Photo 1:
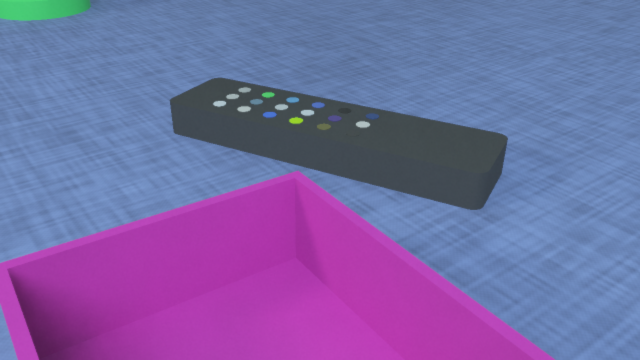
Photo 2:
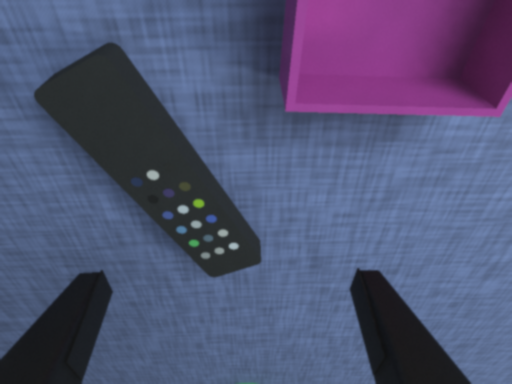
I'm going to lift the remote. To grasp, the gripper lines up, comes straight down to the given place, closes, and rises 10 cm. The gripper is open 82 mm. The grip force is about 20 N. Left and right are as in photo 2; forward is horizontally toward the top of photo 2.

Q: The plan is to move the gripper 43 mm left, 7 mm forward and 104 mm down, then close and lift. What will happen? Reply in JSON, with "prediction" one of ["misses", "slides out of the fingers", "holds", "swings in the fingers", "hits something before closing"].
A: {"prediction": "hits something before closing"}

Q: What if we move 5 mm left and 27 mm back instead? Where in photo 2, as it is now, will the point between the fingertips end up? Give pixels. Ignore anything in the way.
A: [222, 320]

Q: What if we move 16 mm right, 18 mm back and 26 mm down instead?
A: [272, 251]

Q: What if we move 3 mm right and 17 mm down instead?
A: [240, 241]
